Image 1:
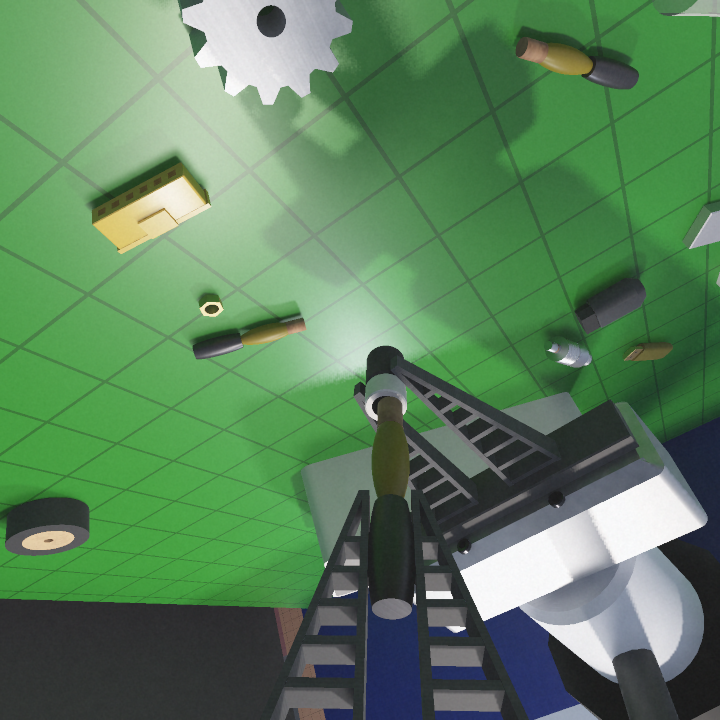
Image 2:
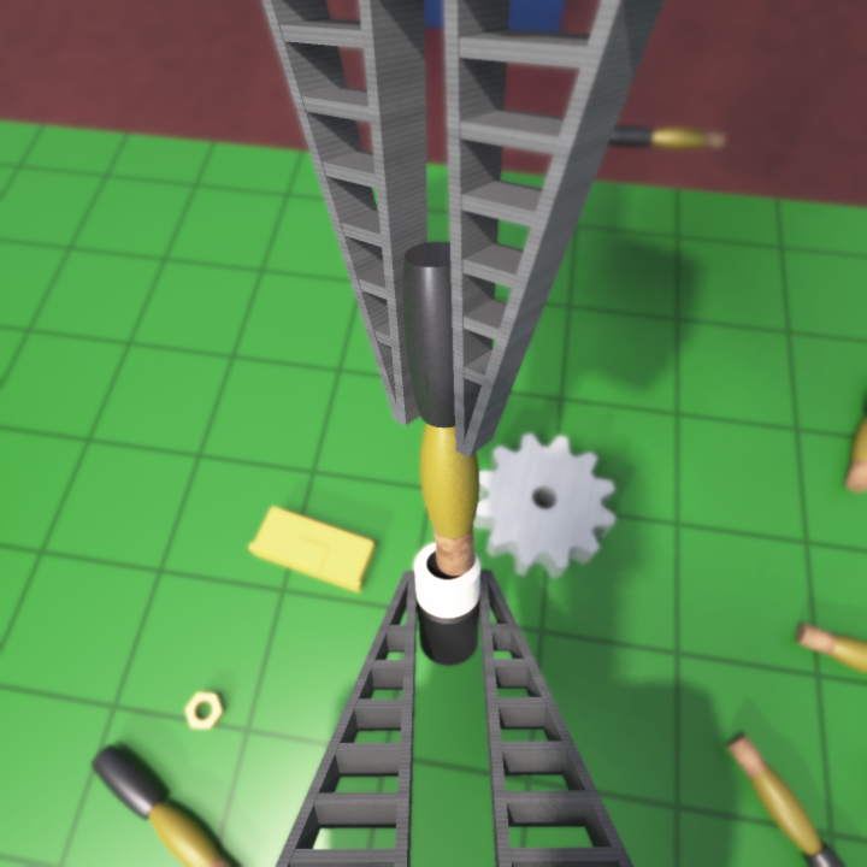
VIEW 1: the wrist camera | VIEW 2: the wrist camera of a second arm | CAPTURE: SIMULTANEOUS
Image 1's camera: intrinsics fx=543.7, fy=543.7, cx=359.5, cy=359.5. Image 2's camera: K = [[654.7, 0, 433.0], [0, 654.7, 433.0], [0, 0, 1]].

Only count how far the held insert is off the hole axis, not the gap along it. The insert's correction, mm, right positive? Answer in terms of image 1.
-1 mm
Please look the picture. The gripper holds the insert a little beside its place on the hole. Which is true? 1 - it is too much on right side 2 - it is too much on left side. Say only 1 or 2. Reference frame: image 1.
1
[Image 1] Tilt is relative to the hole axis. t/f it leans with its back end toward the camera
false
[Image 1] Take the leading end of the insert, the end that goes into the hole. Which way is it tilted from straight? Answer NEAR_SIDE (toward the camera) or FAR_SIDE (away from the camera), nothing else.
NEAR_SIDE
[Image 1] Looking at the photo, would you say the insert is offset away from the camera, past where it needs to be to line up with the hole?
No
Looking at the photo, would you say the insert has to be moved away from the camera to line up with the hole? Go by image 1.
Yes
